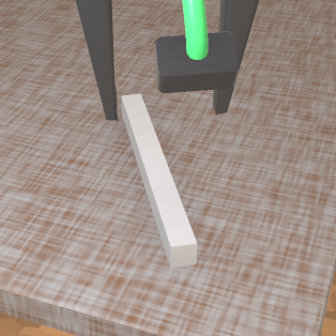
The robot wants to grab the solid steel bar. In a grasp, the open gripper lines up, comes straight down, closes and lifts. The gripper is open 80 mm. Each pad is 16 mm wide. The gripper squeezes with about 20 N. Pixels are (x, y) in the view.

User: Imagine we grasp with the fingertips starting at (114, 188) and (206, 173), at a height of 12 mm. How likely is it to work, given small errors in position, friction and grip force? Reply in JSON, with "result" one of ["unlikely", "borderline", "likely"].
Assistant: {"result": "likely"}
